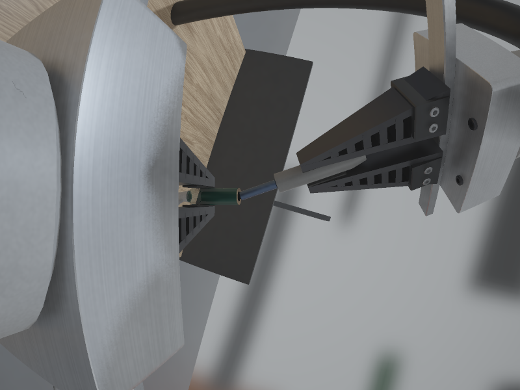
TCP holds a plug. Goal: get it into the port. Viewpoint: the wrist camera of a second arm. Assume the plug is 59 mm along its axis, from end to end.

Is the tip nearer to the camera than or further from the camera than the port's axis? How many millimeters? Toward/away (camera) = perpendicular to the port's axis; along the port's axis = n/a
0.0 mm
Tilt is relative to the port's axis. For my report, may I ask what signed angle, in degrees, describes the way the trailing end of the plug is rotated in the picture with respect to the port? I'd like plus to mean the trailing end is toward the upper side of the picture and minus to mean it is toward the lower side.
+18°
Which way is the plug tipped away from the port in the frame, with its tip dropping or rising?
dropping
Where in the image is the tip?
(240, 196)
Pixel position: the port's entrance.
(238, 196)
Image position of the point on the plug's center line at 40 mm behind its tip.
(324, 167)
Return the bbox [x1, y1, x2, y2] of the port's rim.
[237, 191, 240, 201]
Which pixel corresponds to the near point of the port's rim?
(237, 196)
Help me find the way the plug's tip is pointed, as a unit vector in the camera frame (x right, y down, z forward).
[-0.93, 0.32, 0.19]
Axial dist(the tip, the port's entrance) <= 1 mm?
Yes
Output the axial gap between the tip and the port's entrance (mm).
0.5 mm
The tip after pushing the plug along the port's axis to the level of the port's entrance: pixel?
(238, 196)
